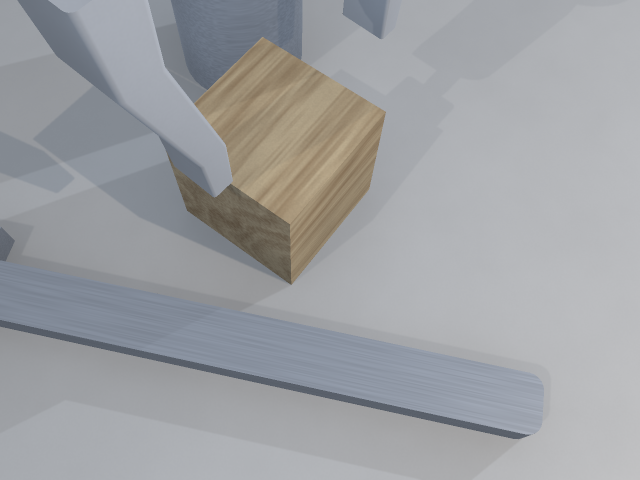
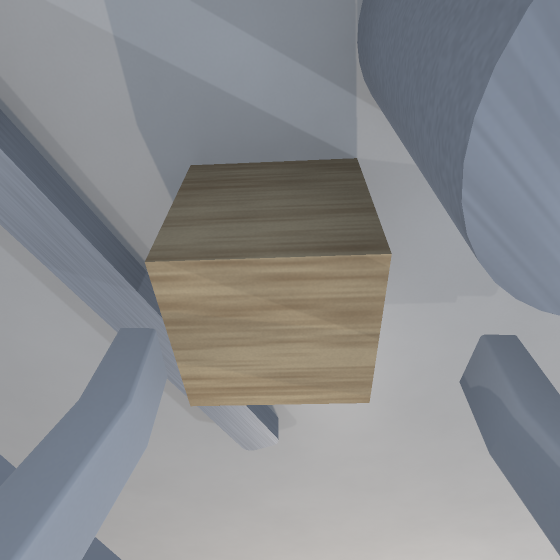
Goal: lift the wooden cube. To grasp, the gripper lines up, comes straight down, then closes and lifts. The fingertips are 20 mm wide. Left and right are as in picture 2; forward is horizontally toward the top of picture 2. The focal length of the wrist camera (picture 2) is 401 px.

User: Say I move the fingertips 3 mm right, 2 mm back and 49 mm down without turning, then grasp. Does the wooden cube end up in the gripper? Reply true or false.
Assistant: false

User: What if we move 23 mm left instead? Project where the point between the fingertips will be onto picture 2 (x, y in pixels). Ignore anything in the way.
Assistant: (230, 356)

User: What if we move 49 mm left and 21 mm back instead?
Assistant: (152, 401)

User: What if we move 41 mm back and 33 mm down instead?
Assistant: (305, 362)

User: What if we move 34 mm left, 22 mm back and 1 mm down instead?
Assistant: (201, 401)

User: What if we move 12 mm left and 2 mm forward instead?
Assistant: (272, 352)

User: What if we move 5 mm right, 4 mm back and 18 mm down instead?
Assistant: (327, 321)
